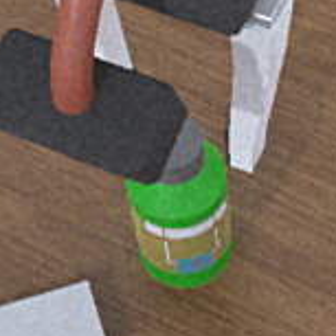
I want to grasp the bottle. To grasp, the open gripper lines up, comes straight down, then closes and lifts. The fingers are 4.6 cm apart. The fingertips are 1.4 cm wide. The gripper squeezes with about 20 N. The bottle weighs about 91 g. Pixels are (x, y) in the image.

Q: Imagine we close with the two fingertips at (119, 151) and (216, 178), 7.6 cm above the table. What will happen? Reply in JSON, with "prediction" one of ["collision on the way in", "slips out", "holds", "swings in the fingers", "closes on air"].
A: {"prediction": "holds"}
